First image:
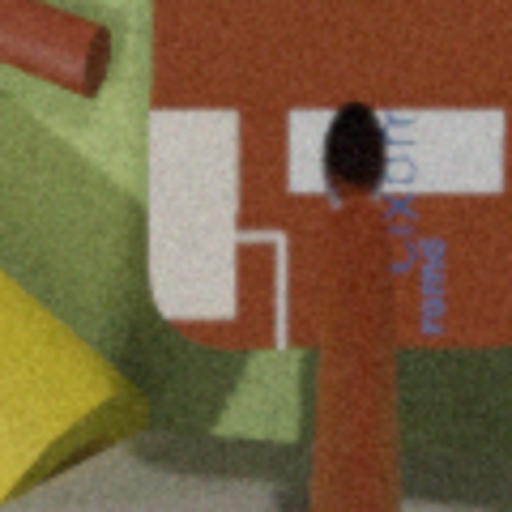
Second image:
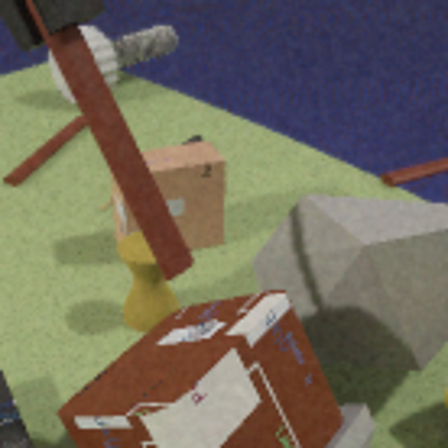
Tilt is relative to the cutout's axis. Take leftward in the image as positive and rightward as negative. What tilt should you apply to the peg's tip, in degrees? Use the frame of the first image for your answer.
2°
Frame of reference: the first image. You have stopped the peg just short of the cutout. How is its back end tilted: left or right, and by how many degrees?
Left, 2°
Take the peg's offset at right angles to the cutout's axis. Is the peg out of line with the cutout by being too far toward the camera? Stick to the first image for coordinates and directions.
No
